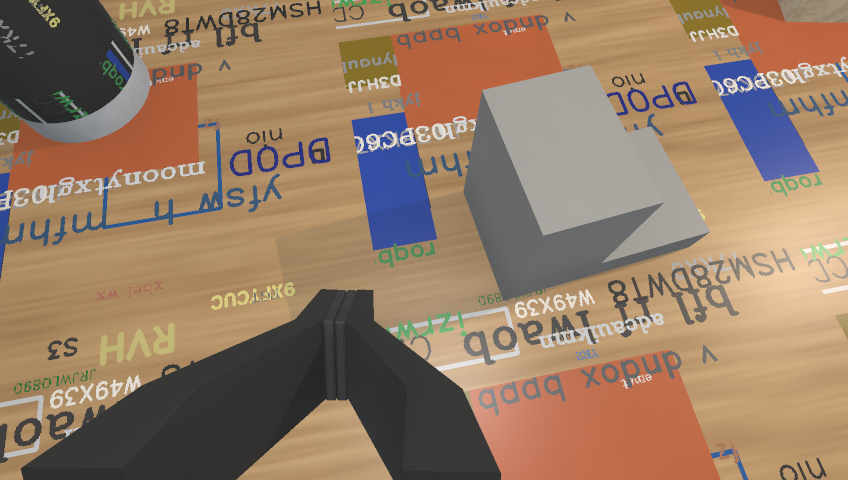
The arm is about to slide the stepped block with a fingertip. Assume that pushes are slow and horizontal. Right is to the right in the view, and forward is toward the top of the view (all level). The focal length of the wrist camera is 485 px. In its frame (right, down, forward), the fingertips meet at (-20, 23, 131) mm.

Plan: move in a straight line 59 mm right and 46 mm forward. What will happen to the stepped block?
It slides along with almost no turn.

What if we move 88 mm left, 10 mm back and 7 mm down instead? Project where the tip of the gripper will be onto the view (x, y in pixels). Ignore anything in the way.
(25, 364)

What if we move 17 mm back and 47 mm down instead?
(363, 403)

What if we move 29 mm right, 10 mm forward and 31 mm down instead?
(447, 315)

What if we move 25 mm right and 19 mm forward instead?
(441, 259)
